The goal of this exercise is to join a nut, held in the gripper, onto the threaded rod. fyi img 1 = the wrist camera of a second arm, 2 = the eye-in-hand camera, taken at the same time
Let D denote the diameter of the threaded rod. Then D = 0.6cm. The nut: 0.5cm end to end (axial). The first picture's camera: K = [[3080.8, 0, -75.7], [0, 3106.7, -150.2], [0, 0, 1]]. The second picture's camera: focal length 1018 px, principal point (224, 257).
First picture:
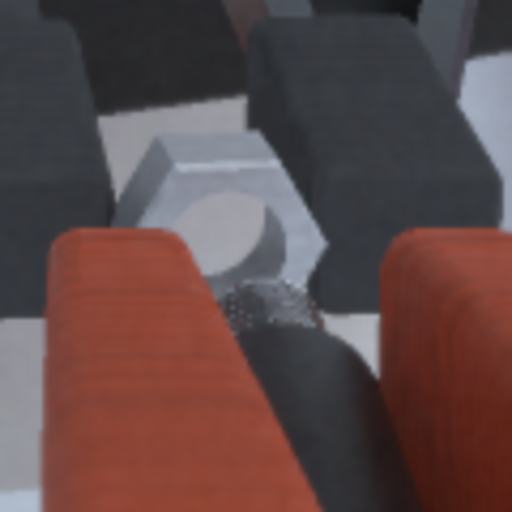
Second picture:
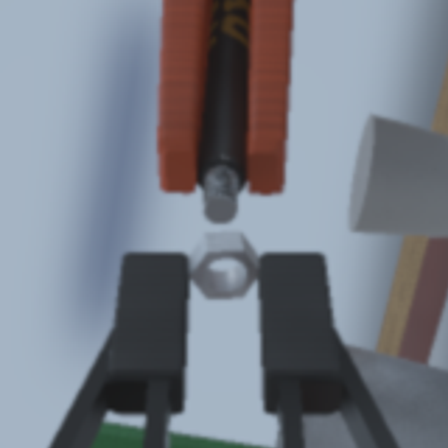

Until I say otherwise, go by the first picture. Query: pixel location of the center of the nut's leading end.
(225, 251)

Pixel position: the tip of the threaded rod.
(263, 332)

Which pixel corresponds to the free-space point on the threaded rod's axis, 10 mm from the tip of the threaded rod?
(242, 257)

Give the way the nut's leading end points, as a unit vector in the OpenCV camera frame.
[0.12, 0.23, -0.97]

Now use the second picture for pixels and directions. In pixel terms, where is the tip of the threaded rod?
(220, 211)

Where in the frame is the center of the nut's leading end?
(222, 254)

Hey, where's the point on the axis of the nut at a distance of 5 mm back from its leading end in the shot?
(225, 275)

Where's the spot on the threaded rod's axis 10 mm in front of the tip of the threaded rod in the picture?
(217, 248)

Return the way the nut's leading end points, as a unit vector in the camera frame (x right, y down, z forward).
[-0.09, -0.63, 0.78]

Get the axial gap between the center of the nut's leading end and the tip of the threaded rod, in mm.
11

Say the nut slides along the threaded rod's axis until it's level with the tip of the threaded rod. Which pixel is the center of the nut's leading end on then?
(224, 212)

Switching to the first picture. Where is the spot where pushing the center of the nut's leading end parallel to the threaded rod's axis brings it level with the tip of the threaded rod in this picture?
(247, 335)

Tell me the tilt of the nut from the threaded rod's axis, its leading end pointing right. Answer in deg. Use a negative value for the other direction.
7
